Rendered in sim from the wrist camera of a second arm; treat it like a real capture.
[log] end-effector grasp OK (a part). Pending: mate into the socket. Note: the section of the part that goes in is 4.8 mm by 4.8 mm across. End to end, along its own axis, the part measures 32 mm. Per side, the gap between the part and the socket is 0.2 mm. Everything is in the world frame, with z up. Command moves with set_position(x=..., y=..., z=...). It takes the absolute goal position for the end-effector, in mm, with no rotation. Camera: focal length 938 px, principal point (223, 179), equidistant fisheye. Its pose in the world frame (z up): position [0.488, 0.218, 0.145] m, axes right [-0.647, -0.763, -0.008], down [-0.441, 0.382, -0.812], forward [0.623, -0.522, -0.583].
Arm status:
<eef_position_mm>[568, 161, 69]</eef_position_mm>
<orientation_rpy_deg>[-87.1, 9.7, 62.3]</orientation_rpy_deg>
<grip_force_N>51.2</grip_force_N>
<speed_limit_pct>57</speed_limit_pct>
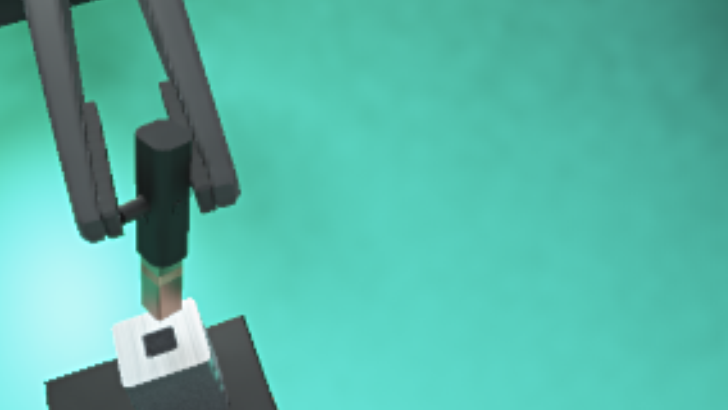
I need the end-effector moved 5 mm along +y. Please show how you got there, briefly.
Now at [568, 161, 69]
Move by [0, 5, 0]
x: 568 + 0 = 568
y: 161 + 5 = 166
z: 69 + 0 = 69
=> set_position(x=568, y=166, z=69)

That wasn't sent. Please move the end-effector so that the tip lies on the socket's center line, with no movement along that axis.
set_position(x=567, y=164, z=68)
